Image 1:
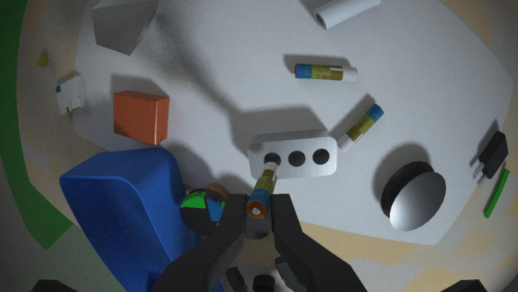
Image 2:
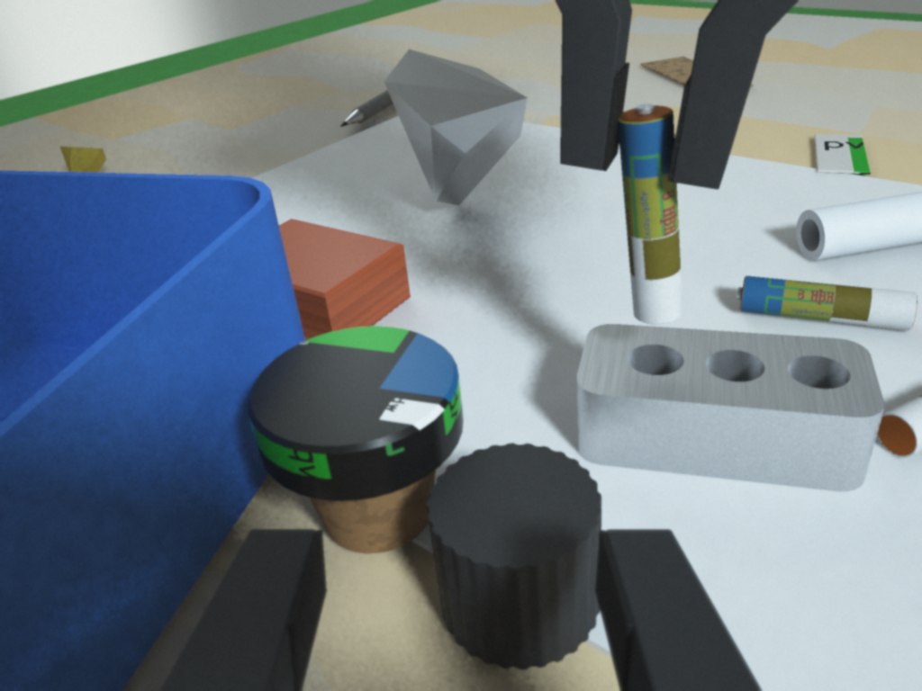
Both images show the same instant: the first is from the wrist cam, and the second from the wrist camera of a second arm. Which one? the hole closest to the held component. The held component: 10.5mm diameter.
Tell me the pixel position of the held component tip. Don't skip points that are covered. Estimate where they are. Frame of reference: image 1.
(271, 169)
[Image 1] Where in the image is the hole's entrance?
(272, 160)
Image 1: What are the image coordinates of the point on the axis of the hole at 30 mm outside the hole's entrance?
(269, 182)
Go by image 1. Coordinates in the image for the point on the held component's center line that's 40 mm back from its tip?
(258, 205)
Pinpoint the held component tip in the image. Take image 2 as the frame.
(658, 313)
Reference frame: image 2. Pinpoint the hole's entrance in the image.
(655, 359)
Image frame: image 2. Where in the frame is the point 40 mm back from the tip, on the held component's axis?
(646, 133)
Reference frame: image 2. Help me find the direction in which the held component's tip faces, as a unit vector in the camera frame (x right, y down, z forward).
[0.18, 0.85, 0.50]
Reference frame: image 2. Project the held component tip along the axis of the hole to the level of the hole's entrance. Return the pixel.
(655, 360)
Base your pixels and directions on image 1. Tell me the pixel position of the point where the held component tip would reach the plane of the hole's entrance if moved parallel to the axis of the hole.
(272, 161)
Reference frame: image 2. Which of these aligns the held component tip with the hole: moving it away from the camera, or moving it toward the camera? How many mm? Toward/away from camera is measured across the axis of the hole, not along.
Away, 0.2 mm
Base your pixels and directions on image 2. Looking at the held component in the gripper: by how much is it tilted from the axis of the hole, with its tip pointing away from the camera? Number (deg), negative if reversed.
-1
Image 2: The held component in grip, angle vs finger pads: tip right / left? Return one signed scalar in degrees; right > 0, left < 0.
+12
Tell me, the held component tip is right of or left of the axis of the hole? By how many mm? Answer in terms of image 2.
0.0 mm
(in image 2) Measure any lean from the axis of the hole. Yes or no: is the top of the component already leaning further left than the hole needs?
yes
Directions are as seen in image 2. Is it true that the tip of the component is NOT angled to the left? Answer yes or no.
yes
